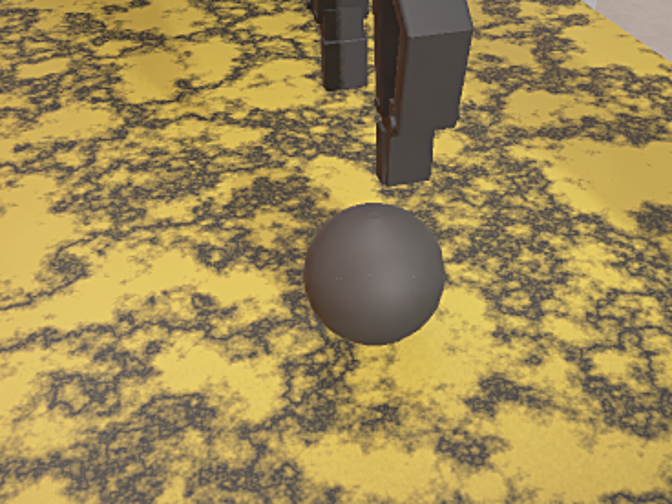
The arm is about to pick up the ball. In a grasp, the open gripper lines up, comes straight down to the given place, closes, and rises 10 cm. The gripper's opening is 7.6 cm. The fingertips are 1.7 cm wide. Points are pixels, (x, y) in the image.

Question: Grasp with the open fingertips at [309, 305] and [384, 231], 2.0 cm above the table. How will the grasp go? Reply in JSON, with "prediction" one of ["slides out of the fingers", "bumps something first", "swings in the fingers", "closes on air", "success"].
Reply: {"prediction": "bumps something first"}
